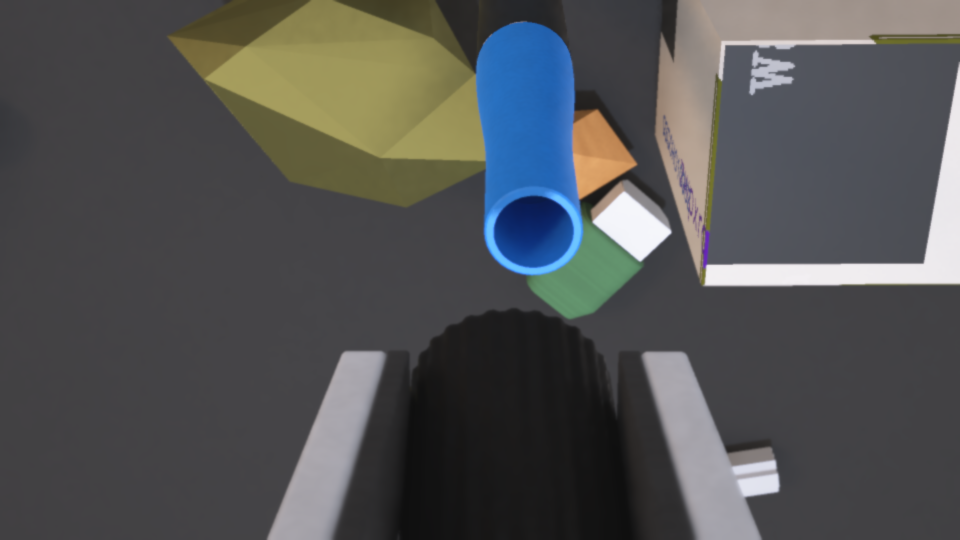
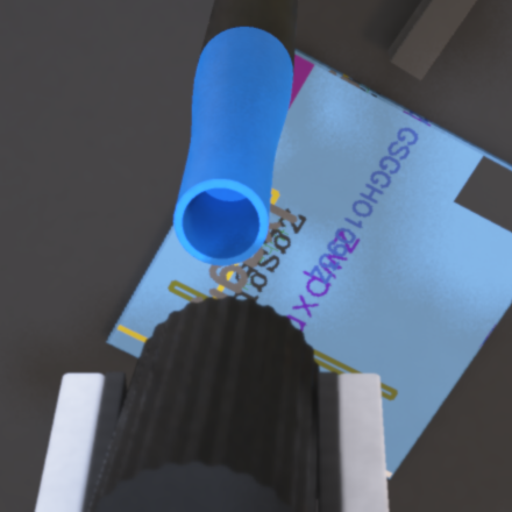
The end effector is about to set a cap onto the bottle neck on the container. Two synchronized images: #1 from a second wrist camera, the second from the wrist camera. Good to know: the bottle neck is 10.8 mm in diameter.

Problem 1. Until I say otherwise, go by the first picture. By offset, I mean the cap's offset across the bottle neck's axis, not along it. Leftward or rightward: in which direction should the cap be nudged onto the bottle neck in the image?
Rightward

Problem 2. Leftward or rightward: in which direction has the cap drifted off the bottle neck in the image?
Leftward

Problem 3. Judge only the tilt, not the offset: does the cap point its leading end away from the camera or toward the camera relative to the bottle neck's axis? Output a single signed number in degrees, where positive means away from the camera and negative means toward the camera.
-5

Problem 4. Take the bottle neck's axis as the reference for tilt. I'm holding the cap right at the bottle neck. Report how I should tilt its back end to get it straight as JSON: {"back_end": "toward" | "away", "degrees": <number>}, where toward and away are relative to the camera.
{"back_end": "toward", "degrees": 5}

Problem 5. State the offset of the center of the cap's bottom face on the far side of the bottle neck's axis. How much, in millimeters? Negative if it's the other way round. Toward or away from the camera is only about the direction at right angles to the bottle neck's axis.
-1.4

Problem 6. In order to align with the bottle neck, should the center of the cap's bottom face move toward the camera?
no

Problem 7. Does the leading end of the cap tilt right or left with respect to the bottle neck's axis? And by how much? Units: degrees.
left, 1°

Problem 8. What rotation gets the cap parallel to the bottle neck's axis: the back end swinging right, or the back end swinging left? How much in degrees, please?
left, 1°
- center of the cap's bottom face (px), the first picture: [510, 390]
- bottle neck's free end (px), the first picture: [533, 232]
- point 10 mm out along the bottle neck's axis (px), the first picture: [536, 275]
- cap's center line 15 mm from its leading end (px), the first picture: [515, 516]
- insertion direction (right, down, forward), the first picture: [0.01, -0.46, 0.89]
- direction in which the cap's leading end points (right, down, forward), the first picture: [0.00, -0.54, 0.84]
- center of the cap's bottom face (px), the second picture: [228, 382]
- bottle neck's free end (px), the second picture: [220, 223]
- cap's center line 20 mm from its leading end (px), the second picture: [209, 489]
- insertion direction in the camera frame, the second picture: [0.01, -0.38, 0.92]
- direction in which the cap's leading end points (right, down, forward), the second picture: [0.03, -0.30, 0.95]
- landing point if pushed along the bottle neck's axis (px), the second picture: [246, 234]
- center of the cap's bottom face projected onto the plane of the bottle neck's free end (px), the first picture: [507, 221]

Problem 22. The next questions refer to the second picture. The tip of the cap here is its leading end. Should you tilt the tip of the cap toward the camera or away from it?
toward

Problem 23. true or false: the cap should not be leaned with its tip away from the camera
true
